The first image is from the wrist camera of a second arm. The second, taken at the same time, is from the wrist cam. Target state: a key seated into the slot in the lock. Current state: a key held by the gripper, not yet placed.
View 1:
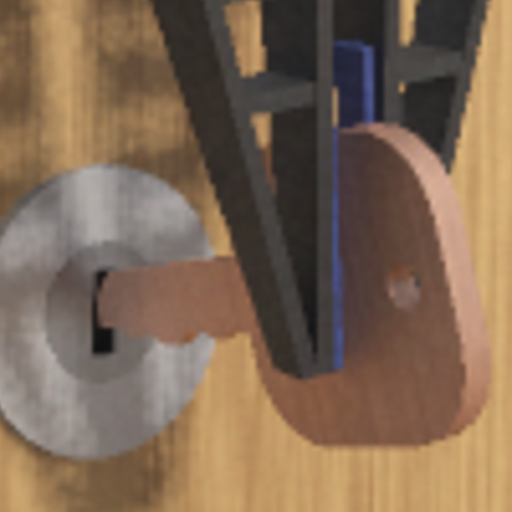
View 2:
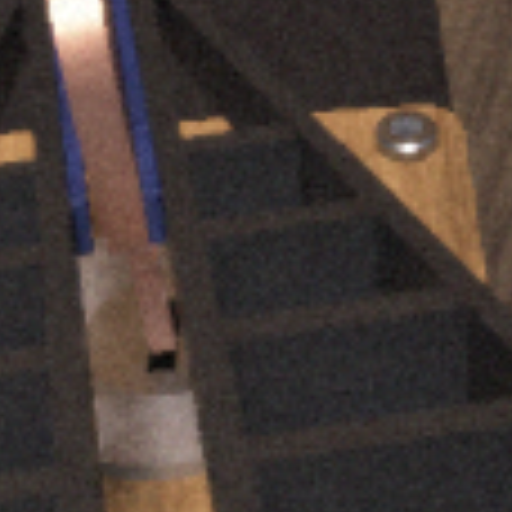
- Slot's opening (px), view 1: [103, 312]
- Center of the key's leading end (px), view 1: [106, 311]
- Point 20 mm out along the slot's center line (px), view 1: [227, 340]
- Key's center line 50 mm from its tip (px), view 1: [459, 278]
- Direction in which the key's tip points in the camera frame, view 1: [-0.59, 0.16, 0.79]
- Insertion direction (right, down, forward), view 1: [-0.58, -0.02, 0.81]
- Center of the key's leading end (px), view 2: [162, 332]
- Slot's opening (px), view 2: [163, 335]
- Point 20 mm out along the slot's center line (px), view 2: [134, 154]
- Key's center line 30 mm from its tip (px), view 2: [106, 98]
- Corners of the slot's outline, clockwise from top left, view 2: [150, 301], [179, 299], [177, 370], [146, 372]
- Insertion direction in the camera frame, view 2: [0.10, 0.78, 0.62]
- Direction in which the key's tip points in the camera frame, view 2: [0.12, 0.65, 0.75]
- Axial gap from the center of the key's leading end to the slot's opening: 0.4 mm
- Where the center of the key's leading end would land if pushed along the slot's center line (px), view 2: [162, 335]
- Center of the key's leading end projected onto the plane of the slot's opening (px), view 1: [104, 311]
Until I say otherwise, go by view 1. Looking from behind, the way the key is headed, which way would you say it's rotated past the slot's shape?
Counterclockwise.
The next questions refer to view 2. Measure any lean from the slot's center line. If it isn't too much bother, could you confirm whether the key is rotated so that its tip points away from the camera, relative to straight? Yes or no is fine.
Yes
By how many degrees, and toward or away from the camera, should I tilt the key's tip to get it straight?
10 degrees, toward the camera.
